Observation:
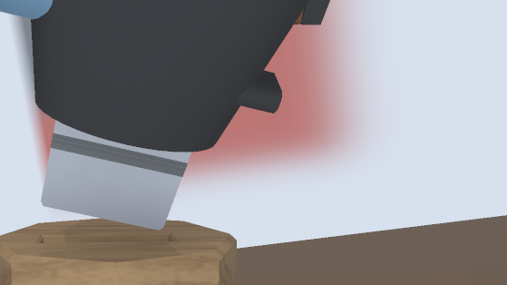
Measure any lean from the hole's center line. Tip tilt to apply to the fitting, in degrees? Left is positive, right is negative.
-13°
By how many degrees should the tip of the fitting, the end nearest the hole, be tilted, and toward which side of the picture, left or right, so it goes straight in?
13° to the right
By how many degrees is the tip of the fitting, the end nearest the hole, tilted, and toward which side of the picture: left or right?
13° to the left
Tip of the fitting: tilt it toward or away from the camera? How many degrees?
Toward, 30°
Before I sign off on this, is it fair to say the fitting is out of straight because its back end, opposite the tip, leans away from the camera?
No
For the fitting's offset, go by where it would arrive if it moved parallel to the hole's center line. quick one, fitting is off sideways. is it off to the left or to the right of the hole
to the left
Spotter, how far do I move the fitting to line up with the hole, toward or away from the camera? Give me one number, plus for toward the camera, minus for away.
-3.7 mm
